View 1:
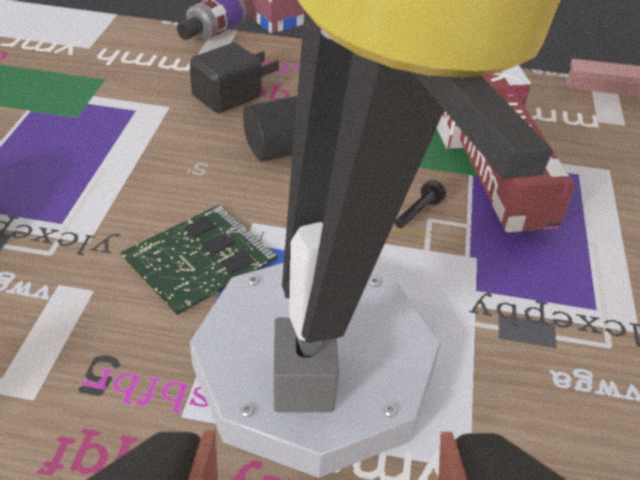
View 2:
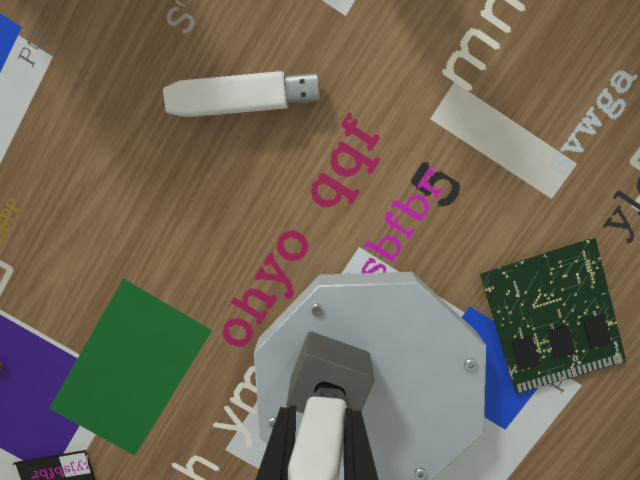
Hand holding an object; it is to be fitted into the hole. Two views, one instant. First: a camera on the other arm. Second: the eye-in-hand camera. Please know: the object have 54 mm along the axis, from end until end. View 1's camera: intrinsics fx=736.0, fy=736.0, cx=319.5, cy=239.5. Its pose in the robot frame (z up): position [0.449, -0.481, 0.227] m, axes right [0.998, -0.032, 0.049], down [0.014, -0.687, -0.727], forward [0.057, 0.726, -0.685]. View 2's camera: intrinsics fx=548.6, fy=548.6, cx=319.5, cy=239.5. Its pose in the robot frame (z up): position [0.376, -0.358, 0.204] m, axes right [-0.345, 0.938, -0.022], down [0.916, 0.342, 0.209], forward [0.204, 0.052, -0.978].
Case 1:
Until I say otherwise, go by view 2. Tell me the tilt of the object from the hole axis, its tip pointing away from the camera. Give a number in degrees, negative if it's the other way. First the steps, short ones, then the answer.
Tip at (329, 396)
30 mm back along its center line: (319, 445)
If it were straight, that would be at (329, 449)
The difference has a component of 3.7 px towards the camera
At about 3.22 px/mm, that's 3.7 / 3.22 = 1.1 mm
Its tail end leans asin(1.1 / 30) = 2° that way, so its tip points away from the camera
Answer: 2
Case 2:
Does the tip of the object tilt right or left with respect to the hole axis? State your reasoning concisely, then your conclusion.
Tip at (329, 396)
30 mm back along its center line: (319, 445)
If it were straight, that would be at (329, 449)
The difference has a component of 9.5 px left
At about 3.58 px/mm, that's 9.5 / 3.58 = 2.7 mm
Its tail end leans asin(2.7 / 30) = 5° that way, so its tip points right
Answer: Right
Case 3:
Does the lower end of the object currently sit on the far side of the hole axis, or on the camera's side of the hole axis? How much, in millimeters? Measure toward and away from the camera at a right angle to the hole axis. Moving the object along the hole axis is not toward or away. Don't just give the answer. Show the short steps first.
View 2: tip at (329, 396), hole at (330, 393)
View 1: tip at (308, 343), hole at (305, 345)
Let g be the gap along the axis, d the offset away from view 2's camera, and s the offset to the right in view 2
s ≈ 0.0 mm
In view 2 it looks 1.2 mm out along the axis: 0.46 g + 0.89 d = 1.2
In view 1 it looks 1.0 mm across the axis (right is positive): 0.92 d - 0.4 s = 1.0
Solving: g = 0.5 mm, d = 1.1 mm
Answer: Far side, 1.1 mm
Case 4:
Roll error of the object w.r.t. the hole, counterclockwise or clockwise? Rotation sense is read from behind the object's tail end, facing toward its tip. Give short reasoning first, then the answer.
Across its tip, its midline runs from (314, 395) to (344, 398)
Matched to the hole, that would run from (315, 391) to (343, 402)
So it's rolled about 18° counterclockwise
Answer: Counterclockwise
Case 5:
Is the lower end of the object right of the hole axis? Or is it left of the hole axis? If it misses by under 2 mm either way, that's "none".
none
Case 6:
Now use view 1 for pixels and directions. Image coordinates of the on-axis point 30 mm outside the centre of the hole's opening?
(309, 282)
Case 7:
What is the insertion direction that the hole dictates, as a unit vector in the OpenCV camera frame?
[-0.05, 0.73, 0.68]
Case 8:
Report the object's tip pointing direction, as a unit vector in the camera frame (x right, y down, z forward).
[-0.05, 0.66, 0.75]
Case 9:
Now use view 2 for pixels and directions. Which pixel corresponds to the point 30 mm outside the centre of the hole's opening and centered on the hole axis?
(329, 444)
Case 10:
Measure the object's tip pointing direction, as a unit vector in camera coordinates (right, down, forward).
[0.11, -0.17, 0.98]
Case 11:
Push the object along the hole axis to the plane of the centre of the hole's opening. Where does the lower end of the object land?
(329, 395)
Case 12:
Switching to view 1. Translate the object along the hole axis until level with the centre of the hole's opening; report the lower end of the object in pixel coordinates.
(308, 344)
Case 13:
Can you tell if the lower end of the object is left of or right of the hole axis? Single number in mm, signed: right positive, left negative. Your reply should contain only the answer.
1.0
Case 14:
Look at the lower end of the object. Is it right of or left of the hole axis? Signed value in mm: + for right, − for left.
1.0
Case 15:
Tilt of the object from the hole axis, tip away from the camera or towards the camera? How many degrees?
Away, 6°
